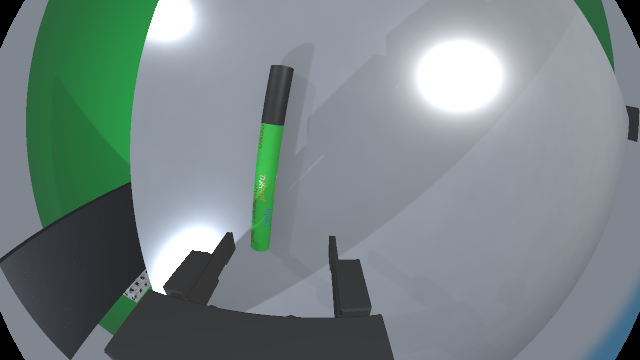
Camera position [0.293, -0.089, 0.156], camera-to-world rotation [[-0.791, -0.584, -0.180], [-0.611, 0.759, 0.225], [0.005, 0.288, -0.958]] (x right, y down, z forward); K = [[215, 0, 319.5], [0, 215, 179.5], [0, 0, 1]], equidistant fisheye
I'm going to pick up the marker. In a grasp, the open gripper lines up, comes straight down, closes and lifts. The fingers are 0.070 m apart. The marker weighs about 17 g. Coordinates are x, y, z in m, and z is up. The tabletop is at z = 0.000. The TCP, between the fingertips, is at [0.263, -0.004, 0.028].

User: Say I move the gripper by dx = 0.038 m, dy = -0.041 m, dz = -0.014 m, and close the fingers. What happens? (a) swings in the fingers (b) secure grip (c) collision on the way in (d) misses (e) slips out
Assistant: e
